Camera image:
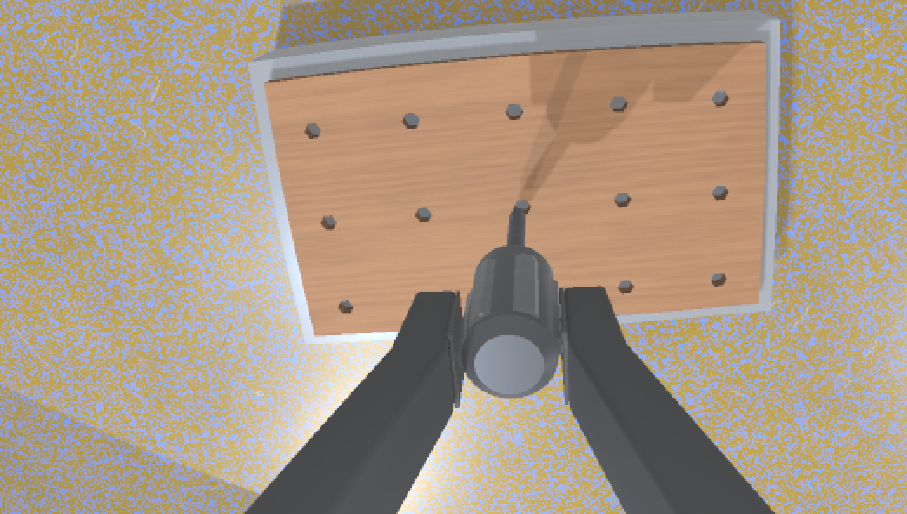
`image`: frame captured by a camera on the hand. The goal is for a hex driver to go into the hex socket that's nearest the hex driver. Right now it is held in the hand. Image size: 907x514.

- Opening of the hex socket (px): (522, 207)
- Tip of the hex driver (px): (517, 214)
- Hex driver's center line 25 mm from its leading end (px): (515, 244)
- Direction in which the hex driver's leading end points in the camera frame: [-0.04, -0.37, 0.93]
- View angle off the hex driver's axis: 20 degrees
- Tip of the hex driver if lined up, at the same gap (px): (522, 215)
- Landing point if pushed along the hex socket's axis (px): (518, 206)
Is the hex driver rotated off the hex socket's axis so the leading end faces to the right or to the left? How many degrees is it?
0 degrees
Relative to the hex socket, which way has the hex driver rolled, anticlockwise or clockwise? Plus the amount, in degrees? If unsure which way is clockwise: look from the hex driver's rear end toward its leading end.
Hard to tell from this view: probably between 18 degrees clockwise and 10 degrees anticlockwise. A closer look or another angle would help.
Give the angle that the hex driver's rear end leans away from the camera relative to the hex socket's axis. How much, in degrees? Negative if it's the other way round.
-1
